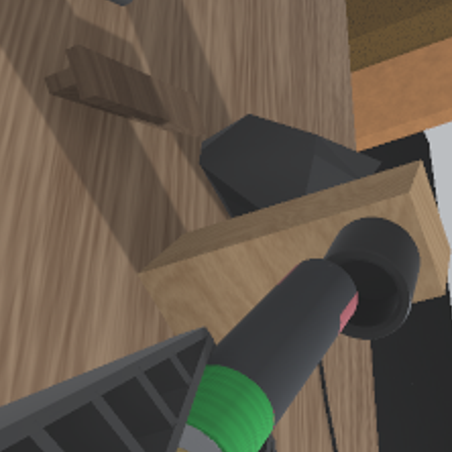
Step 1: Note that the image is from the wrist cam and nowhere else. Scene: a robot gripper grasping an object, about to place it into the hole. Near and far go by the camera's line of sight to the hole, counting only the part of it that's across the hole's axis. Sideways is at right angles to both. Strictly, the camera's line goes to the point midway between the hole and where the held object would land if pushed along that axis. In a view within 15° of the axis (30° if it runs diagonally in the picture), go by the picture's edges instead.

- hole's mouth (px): (361, 297)
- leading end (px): (323, 292)
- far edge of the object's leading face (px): (311, 319)
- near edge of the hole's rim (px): (375, 266)
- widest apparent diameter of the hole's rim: 75 px
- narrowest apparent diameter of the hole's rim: 64 px
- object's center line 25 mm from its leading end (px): (282, 340)
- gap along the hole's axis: 4 mm
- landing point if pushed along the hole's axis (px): (326, 285)

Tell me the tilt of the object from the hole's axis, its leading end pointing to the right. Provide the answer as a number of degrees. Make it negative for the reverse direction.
6.7

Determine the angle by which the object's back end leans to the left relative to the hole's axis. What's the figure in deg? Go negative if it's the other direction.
6.7

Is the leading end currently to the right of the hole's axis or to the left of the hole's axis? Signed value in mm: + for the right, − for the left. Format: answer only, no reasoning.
-9

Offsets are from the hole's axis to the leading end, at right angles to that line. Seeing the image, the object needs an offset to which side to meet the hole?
The right
